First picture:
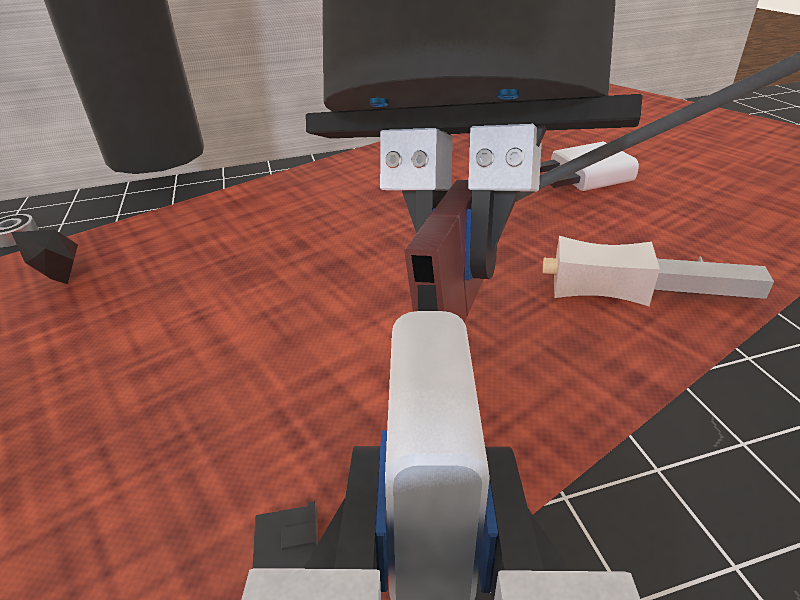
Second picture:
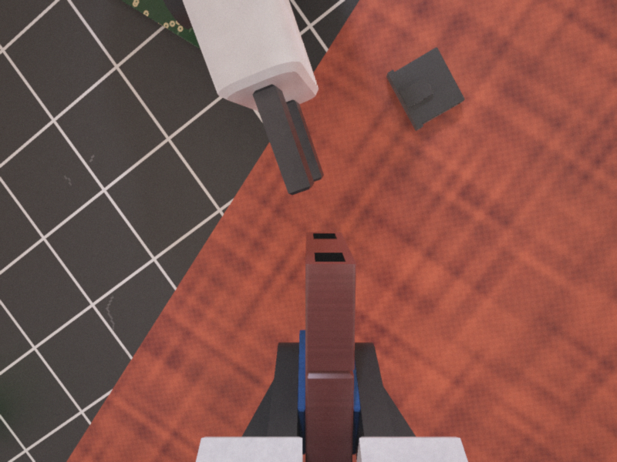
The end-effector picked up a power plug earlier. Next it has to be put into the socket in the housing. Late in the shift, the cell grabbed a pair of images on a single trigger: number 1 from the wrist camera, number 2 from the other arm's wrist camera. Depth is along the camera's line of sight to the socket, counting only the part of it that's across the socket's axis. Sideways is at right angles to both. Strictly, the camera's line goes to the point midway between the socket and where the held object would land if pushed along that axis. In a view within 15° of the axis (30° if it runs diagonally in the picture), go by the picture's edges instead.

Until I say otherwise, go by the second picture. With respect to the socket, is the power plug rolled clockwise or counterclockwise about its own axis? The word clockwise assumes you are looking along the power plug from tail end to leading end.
clockwise
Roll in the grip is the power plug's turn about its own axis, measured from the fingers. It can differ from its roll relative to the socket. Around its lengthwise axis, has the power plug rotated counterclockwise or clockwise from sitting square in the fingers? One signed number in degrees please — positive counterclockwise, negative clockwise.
0
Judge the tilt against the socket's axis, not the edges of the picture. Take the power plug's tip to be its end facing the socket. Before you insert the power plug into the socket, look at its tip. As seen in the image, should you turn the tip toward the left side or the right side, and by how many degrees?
The left side, 19 degrees
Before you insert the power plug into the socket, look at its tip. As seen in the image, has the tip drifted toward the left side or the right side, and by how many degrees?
The right side, 19 degrees
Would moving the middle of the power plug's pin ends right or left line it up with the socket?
right
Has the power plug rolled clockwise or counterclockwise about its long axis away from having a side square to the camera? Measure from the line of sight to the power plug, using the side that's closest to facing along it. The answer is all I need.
clockwise
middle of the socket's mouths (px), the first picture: (427, 306)
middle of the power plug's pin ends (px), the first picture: (425, 335)
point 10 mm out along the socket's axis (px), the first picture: (415, 328)
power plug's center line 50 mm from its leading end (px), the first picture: (433, 520)
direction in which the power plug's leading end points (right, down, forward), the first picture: [0.02, -0.53, 0.85]
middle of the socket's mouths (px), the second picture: (326, 245)
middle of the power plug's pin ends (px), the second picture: (309, 185)
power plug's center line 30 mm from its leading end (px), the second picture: (257, 36)
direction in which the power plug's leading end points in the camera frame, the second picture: [0.33, 0.93, 0.15]
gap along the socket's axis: 12.4 mm
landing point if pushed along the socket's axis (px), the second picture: (309, 245)
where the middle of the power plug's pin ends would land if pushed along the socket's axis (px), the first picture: (440, 307)
